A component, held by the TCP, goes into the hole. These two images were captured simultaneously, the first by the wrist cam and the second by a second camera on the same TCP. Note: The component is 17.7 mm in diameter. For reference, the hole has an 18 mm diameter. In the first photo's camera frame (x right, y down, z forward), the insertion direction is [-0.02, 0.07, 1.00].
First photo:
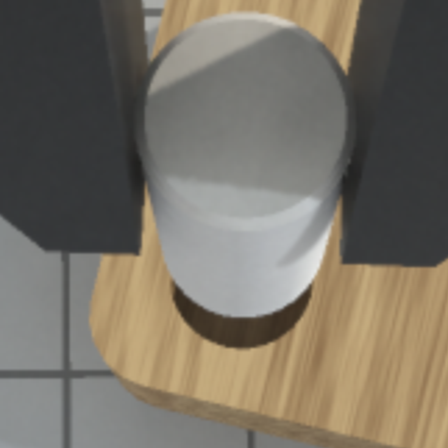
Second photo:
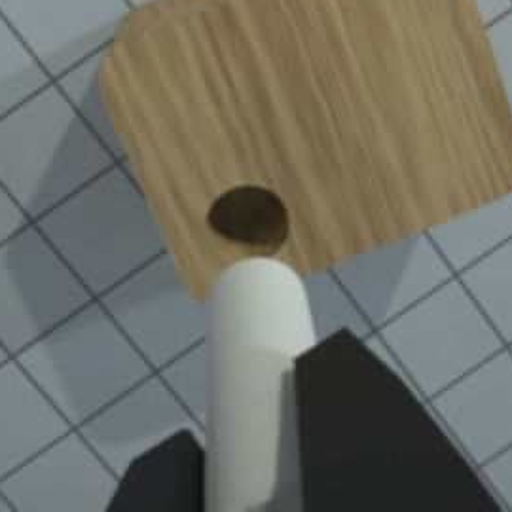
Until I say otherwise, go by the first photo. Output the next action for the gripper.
It's lined up and straight, so guide it straight in.
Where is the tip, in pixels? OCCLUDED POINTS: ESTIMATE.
[243, 237]
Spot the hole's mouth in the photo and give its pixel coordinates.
[241, 277]
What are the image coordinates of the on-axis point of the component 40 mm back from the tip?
[245, 143]
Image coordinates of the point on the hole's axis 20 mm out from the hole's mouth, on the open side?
[242, 248]
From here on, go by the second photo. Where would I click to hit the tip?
[256, 302]
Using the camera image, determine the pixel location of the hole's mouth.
[247, 225]
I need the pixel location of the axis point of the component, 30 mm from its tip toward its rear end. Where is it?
[270, 435]
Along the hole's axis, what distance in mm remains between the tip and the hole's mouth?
26 mm
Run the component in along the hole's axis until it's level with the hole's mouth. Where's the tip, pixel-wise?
[247, 225]
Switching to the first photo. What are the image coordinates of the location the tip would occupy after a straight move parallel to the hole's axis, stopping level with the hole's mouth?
[241, 277]
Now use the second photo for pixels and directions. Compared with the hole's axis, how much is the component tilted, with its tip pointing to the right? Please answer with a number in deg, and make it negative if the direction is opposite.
0
